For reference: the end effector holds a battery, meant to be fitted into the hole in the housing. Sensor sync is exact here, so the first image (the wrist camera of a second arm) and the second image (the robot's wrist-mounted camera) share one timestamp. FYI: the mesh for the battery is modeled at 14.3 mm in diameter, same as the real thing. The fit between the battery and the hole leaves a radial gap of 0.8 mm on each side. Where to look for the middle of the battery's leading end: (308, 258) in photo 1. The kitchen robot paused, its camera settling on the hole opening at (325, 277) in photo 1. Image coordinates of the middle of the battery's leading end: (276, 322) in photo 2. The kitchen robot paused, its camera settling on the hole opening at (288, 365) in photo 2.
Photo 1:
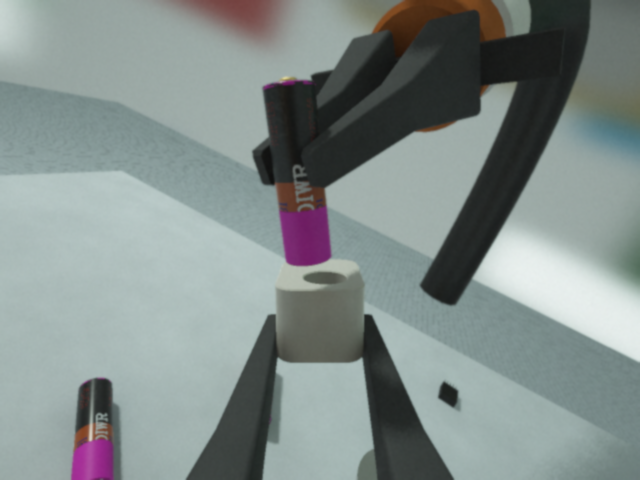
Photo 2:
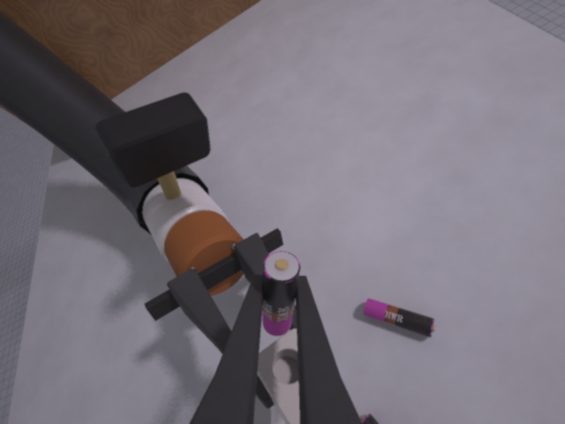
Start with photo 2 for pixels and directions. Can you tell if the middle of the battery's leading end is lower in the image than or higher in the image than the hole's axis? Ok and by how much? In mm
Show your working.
Leading end at (276, 322), hole at (288, 365)
Gap along the axis ≈ 11.5 mm
Pushed straight in, it lands at (276, 328)
Its miss has a component of 36.7 px up in the image
Scale that way ≈ 2.08 px/mm
Offset = 36.7 / 2.08 = 17.6 mm
Answer: 17.6 mm higher
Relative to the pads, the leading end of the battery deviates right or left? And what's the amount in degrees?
2 degrees left
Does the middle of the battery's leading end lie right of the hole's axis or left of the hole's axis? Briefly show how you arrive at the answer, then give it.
Leading end at (276, 322), hole at (288, 365)
Gap along the axis ≈ 11.5 mm
Pushed straight in, it lands at (276, 328)
Its miss has a component of 11.3 px left
Scale that way ≈ 1.96 px/mm
Offset = 11.3 / 1.96 = 5.8 mm
Answer: Left
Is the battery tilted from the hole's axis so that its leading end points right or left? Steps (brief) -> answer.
Leading end at (276, 322)
50 mm back along its center line: (281, 265)
If it were straight, that would be at (277, 280)
The difference has a component of 4.8 px right
At about 2.66 px/mm, that's 4.8 / 2.66 = 1.8 mm
Its tail end leans asin(1.8 / 50) = 2° that way, so its leading end points left
Answer: Left
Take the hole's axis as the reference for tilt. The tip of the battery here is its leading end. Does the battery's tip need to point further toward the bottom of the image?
No
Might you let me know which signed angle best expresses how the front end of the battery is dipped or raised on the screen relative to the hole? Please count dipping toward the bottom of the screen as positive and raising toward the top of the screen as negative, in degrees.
+7°
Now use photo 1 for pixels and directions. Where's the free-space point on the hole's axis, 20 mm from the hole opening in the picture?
(325, 222)
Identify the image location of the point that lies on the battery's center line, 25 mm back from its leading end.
(299, 177)
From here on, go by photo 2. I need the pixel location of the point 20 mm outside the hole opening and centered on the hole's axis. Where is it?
(289, 356)
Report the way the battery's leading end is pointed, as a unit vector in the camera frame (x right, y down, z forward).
[-0.05, 0.69, 0.73]
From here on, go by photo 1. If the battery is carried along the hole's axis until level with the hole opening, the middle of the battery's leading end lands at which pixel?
(309, 294)
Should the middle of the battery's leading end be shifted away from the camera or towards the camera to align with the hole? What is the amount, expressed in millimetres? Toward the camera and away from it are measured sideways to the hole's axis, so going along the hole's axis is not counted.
17.8 mm away
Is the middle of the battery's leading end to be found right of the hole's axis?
No
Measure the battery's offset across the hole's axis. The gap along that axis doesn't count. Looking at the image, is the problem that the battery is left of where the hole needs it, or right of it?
It's left of it.
